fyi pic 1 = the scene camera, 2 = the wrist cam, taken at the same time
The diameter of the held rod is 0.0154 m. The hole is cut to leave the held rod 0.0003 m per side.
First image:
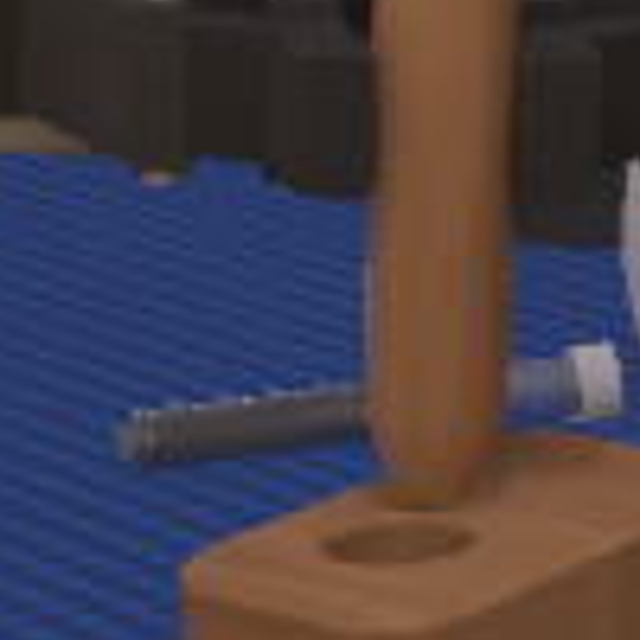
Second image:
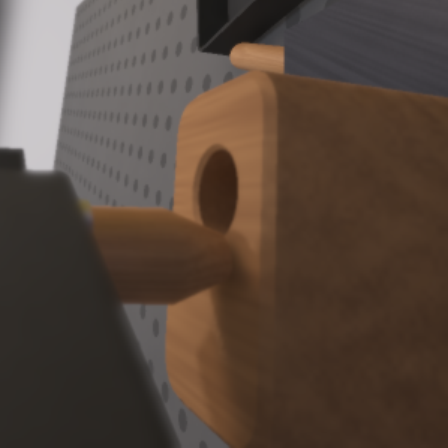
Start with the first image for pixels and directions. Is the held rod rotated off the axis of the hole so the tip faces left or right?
left
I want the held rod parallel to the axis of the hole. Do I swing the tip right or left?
right
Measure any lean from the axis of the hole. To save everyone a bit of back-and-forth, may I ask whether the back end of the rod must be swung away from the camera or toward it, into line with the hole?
Toward
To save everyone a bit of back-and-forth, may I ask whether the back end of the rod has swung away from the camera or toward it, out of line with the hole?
Away
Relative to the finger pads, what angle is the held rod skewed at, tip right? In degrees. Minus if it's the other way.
0
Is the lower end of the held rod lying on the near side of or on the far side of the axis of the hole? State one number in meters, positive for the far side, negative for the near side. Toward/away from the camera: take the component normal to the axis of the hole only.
0.0113
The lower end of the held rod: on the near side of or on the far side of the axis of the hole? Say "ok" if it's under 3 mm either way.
far side
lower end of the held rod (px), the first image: (432, 496)
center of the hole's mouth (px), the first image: (398, 537)
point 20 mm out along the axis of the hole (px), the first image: (385, 354)
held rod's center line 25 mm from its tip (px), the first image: (438, 267)
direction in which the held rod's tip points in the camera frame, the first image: [-0.03, 0.99, 0.13]
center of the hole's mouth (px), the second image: (213, 192)
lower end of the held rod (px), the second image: (221, 256)
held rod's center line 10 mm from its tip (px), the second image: (161, 255)
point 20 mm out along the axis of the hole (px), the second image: (103, 176)
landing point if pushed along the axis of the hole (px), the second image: (224, 257)
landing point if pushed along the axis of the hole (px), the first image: (432, 501)
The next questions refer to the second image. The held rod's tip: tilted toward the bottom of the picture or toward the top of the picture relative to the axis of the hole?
up
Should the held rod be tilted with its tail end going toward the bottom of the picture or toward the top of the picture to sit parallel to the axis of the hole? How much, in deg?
up, 7 degrees
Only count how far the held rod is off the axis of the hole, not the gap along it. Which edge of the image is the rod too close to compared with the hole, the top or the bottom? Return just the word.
bottom
